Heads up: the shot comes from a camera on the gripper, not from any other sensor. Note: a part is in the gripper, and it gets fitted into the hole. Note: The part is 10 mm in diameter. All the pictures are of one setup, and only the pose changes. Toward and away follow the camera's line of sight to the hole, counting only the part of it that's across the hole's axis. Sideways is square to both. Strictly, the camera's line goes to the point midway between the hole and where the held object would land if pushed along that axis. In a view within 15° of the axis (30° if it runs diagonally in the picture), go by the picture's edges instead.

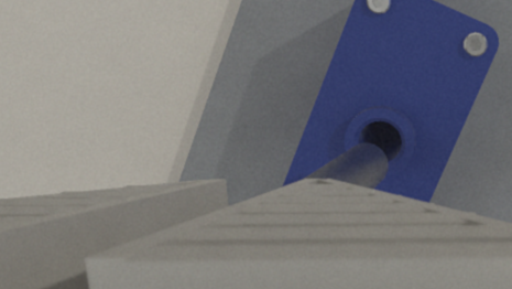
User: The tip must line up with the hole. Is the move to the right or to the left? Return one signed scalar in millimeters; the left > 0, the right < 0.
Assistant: -0.2
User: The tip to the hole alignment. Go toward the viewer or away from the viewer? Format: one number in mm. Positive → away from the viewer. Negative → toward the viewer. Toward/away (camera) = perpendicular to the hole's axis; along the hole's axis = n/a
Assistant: -2.9
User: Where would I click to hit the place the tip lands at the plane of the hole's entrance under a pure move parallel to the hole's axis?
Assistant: (373, 153)

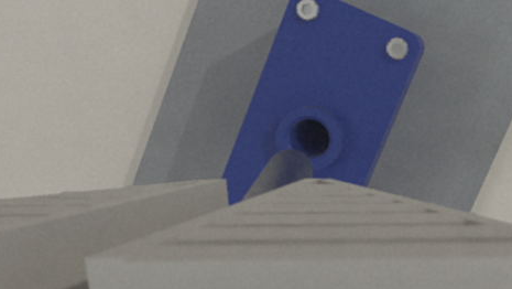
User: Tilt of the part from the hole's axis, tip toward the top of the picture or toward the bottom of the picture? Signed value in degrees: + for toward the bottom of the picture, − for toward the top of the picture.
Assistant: 0
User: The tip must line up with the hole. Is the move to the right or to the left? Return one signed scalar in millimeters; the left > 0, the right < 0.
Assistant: 1.2
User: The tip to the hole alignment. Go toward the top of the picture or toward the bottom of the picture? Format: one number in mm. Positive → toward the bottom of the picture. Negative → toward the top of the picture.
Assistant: -3.5
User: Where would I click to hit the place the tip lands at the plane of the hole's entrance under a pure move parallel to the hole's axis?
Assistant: (313, 152)

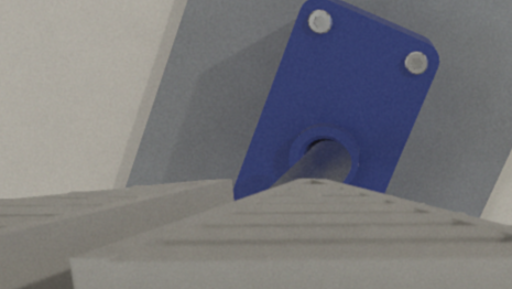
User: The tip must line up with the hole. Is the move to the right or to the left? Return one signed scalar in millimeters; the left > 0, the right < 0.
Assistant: 1.3
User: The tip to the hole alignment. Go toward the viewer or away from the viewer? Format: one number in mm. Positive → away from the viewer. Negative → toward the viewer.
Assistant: 4.2
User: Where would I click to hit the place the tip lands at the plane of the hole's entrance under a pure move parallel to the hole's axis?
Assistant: (336, 148)

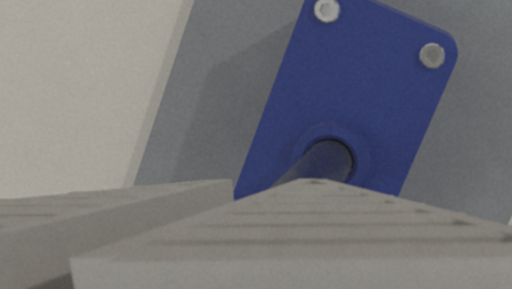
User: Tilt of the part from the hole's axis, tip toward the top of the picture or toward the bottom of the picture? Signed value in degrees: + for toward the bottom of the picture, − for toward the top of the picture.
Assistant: 0
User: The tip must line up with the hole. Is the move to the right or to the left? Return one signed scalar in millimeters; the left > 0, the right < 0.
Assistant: 0.0
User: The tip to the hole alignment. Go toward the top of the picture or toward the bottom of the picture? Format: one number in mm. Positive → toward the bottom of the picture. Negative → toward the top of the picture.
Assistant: 0.0
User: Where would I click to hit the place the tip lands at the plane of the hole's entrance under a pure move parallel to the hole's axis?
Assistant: (329, 162)

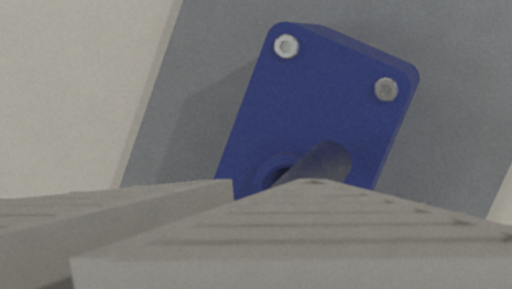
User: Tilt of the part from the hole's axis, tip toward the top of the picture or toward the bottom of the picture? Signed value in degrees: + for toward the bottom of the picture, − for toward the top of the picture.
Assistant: -2
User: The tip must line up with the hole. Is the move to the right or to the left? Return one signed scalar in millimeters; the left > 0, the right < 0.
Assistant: 11.3
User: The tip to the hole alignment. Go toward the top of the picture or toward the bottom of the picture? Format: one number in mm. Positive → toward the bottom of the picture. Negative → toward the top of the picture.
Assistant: 8.0
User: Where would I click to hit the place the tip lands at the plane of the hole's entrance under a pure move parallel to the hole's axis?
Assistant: (334, 156)

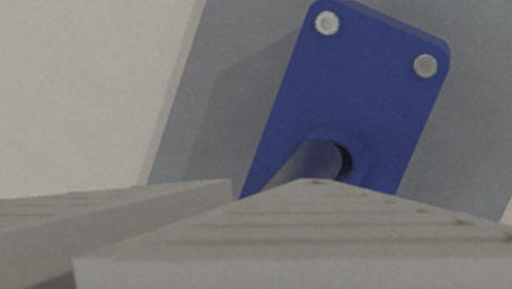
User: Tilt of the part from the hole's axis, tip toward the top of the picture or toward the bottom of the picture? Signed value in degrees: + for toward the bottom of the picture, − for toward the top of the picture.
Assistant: 0
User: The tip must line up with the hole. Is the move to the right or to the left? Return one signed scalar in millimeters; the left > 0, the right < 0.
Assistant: -0.2
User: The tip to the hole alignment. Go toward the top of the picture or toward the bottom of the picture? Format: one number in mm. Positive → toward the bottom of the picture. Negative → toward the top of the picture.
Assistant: 3.8
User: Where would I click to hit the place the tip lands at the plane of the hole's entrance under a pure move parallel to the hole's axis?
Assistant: (328, 149)

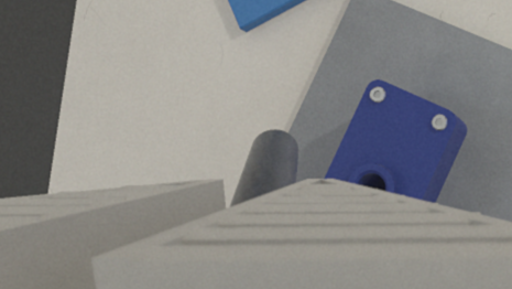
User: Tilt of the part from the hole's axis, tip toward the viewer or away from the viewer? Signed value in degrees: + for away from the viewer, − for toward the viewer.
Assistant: 25
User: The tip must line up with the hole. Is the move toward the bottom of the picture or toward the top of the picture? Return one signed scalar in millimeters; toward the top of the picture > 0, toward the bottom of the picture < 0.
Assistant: -8.4
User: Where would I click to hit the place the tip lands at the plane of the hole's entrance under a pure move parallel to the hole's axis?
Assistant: (371, 164)

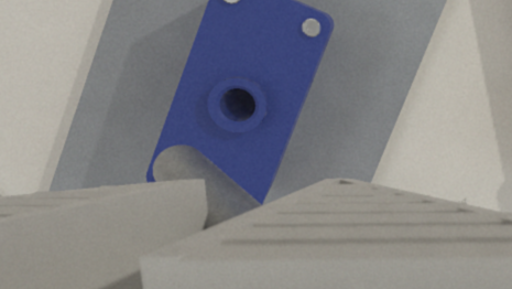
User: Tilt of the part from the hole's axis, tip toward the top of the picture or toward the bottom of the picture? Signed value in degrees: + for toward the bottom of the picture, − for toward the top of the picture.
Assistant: -1
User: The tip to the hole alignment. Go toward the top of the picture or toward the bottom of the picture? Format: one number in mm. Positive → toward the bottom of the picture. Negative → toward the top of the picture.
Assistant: -3.5
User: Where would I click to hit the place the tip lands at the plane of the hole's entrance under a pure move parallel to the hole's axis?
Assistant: (238, 116)
